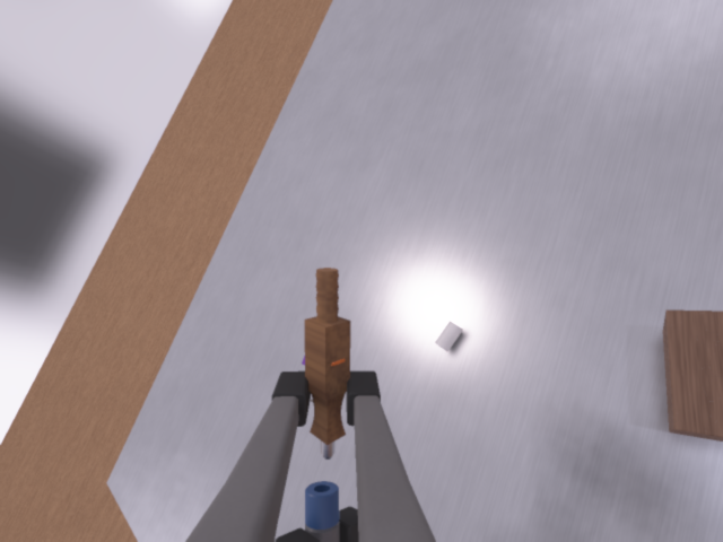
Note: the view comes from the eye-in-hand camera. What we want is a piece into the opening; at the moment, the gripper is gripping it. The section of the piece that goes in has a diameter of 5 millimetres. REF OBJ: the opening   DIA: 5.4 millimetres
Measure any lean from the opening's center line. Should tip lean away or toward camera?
toward

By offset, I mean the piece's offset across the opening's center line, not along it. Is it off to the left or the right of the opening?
right

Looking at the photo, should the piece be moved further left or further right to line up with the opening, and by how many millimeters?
Further left, 2.0 mm

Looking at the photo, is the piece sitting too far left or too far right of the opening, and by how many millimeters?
Too far right, 2.0 mm

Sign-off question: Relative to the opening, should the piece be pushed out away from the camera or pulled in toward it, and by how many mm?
In toward the camera, 2.1 mm

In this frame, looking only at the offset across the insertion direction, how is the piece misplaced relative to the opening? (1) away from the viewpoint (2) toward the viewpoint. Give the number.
1

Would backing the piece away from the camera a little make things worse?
Yes
